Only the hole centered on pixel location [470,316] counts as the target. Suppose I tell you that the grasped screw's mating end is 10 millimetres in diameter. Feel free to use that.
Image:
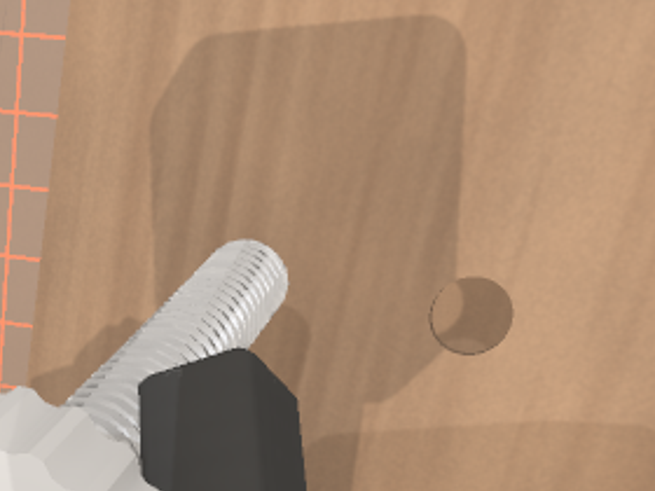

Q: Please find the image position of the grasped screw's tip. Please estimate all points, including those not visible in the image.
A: [247, 279]

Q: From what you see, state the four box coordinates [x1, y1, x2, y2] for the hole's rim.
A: [429, 276, 512, 355]

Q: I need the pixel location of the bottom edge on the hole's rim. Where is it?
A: [465, 355]

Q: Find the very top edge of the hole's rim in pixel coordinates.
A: [476, 276]

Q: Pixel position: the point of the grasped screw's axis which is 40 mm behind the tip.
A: [112, 435]

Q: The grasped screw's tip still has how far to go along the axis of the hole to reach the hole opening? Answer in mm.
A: Unclear from nearly end-on: about 16 to 31 mm. A look from the side would settle it.

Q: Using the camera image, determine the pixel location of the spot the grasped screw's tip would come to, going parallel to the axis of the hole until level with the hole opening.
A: [306, 260]

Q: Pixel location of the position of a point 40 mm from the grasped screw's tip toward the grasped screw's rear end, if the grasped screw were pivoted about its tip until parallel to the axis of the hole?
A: [103, 326]

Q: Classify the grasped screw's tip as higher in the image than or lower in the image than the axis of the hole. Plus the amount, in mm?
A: higher, 6 mm

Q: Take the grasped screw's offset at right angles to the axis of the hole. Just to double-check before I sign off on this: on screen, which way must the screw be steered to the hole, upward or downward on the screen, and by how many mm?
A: Downward, 6 mm

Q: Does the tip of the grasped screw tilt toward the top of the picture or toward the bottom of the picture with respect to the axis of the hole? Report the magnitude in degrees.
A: up, 14°

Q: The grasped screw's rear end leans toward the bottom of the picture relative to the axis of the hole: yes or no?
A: yes

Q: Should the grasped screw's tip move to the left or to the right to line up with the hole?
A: right
